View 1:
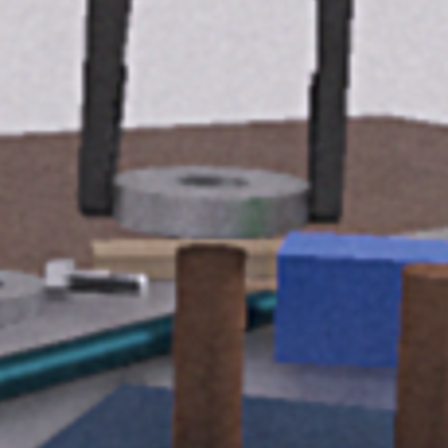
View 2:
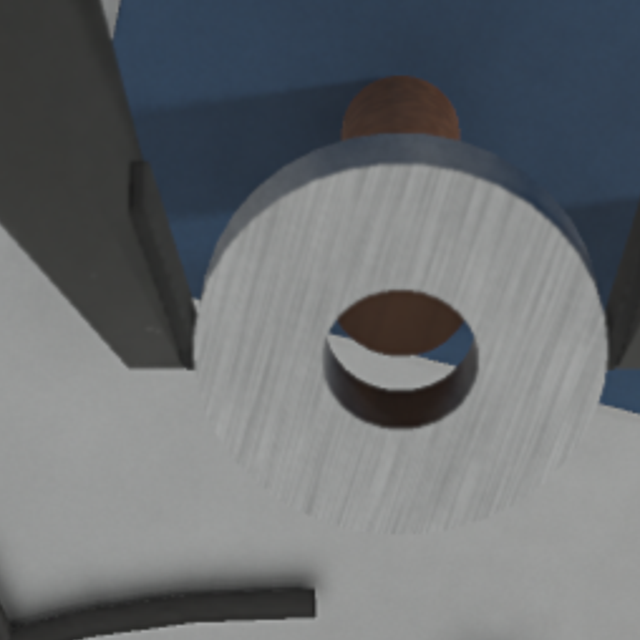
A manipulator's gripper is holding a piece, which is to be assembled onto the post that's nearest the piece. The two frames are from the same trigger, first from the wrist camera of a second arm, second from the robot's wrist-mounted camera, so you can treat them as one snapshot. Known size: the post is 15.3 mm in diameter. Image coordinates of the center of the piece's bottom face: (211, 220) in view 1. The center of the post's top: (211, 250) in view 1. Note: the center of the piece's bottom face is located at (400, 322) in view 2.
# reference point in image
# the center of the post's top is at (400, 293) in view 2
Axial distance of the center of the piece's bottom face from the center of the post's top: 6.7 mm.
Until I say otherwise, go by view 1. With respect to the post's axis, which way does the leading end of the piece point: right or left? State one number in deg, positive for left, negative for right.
0.0

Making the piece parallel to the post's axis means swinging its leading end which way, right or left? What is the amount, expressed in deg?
0.0°

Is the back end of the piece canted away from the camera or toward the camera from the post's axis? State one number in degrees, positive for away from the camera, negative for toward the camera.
0.0

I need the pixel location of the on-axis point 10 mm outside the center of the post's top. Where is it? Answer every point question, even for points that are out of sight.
(212, 205)

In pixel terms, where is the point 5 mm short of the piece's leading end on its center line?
(212, 198)

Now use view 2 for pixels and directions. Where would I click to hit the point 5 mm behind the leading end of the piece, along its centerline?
(400, 344)

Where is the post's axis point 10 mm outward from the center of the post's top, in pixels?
(400, 334)

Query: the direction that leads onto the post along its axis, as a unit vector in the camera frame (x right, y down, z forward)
[0.00, -0.55, 0.84]

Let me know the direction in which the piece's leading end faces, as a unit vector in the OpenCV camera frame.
[0.00, -0.55, 0.84]

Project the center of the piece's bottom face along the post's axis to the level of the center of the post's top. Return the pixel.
(400, 295)

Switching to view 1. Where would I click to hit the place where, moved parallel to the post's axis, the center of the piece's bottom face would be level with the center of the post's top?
(211, 250)

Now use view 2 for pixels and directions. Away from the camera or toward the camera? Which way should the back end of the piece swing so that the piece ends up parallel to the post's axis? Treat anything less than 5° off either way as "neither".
neither
